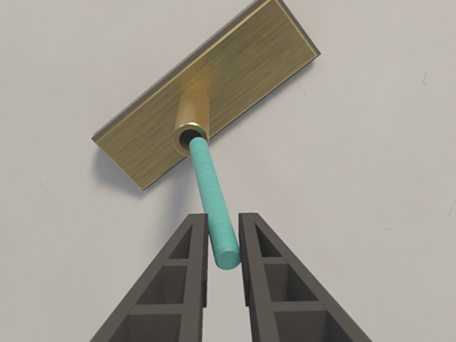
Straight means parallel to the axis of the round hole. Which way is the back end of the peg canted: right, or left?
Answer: It's canted right.

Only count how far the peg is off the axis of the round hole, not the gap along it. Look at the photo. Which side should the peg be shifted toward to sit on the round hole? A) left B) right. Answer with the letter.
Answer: A

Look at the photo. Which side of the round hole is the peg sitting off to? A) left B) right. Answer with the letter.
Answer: B
